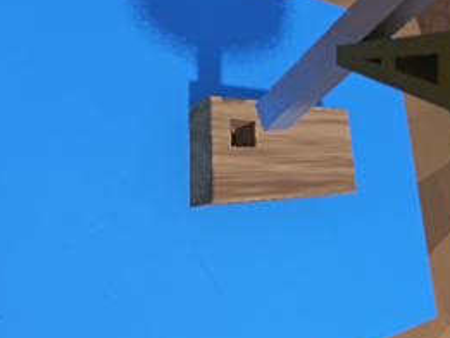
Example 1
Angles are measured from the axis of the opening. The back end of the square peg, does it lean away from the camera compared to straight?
Yes
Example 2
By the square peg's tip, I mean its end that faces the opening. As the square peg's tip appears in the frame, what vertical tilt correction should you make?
Tip tilted up
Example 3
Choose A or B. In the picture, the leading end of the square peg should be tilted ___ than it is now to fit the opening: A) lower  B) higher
B
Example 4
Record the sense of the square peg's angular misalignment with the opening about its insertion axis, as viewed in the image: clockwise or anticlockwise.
anticlockwise
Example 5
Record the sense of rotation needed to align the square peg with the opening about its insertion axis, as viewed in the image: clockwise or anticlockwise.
clockwise
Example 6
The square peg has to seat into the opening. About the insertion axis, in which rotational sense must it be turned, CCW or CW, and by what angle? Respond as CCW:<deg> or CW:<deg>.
CW:7
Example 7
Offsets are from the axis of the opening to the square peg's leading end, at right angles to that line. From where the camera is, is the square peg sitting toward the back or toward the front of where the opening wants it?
front
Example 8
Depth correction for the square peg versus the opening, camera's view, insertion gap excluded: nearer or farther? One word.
farther
